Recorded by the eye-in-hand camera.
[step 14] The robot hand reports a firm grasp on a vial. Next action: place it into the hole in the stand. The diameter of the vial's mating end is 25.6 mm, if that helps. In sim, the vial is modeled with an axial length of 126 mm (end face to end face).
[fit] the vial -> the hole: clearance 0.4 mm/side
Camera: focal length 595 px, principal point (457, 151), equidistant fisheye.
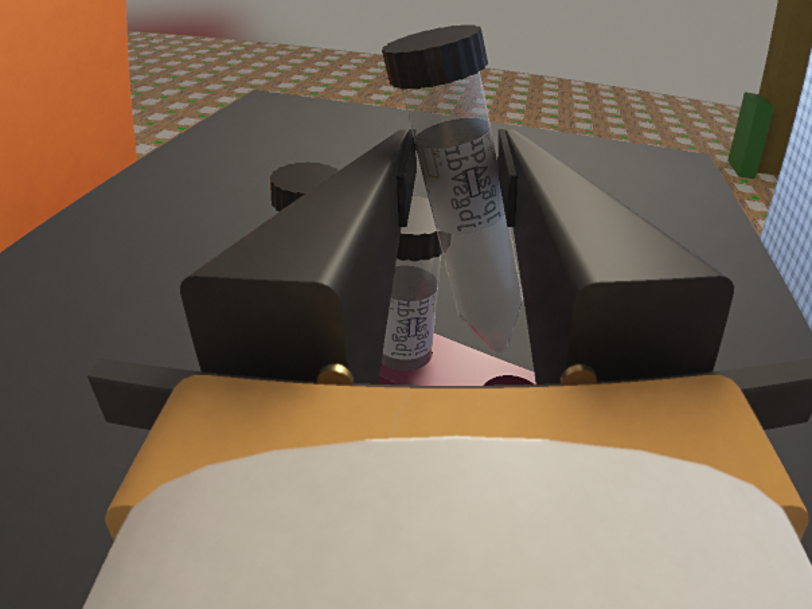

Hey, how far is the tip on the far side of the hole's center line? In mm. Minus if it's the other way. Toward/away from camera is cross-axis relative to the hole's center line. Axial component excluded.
4.6
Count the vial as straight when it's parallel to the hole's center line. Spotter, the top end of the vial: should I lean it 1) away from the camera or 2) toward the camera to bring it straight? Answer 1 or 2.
1
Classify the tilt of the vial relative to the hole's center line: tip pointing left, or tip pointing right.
right
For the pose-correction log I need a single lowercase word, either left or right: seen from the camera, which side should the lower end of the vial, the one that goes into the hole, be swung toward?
left
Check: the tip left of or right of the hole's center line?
left
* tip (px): (499, 347)
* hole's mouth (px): (511, 396)
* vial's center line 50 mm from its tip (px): (476, 244)
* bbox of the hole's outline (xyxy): [480, 375, 542, 418]
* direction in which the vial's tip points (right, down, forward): [0.20, 0.91, 0.37]
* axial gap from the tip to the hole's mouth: 21.4 mm
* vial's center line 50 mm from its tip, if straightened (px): (517, 242)
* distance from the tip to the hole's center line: 9.9 mm
